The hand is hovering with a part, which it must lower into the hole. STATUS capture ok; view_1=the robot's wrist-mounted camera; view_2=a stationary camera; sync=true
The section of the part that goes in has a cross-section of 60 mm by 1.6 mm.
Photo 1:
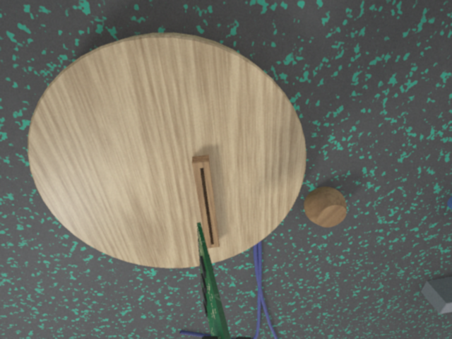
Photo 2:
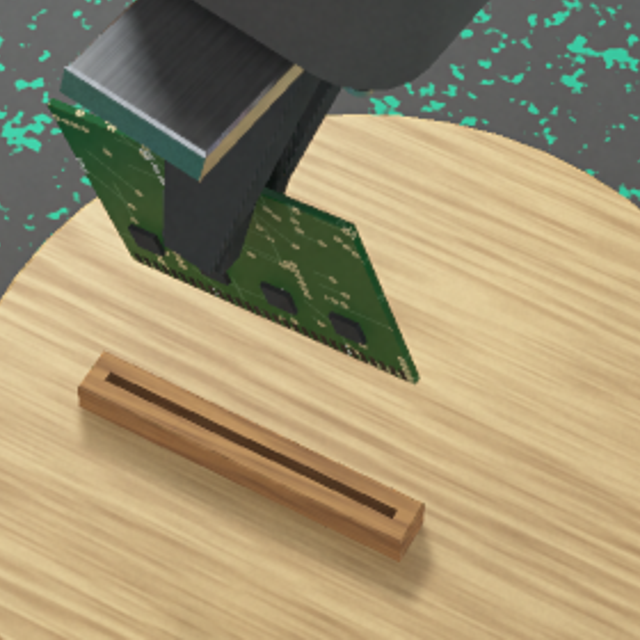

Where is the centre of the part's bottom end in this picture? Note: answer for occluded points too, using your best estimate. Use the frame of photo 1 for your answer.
(200,260)

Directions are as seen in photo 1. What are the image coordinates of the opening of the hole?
(207,210)

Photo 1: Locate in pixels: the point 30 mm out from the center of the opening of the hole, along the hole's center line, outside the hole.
(210,250)

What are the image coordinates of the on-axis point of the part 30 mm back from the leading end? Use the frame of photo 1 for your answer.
(217,333)

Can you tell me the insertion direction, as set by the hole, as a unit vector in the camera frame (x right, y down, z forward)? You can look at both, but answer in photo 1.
[-0.11, -0.53, 0.84]

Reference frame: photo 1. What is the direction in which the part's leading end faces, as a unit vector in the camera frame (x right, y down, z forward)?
[-0.28, -0.65, 0.71]

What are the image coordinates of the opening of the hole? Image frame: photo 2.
(248,444)

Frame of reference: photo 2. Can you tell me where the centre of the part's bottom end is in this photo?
(273,317)

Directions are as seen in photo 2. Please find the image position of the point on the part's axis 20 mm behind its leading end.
(243,258)

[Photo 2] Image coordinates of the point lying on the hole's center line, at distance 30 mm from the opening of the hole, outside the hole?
(246,354)

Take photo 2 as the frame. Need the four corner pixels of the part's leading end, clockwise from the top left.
(142,255), (415,376), (411,383), (137,262)

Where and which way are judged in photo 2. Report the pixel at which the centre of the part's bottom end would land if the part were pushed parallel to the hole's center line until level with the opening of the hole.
(273,430)

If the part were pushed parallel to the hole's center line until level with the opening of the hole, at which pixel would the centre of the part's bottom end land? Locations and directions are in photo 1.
(199,208)

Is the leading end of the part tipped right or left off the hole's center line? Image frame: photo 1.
left

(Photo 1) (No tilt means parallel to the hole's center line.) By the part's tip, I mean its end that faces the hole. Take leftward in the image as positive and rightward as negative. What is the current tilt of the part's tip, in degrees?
10°

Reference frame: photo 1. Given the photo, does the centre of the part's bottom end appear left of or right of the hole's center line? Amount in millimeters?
left, 4.9 mm

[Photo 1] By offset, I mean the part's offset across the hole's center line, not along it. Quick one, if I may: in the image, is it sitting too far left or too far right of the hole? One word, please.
left

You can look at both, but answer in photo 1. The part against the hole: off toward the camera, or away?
toward the camera

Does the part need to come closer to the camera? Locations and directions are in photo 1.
No.

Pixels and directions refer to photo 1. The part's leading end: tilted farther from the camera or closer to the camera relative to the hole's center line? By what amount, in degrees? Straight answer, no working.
closer, 10°

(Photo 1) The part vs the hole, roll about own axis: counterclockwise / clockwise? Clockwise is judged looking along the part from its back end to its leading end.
clockwise

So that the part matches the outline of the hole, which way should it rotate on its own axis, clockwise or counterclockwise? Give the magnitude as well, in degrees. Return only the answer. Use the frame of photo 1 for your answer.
counterclockwise, 4°
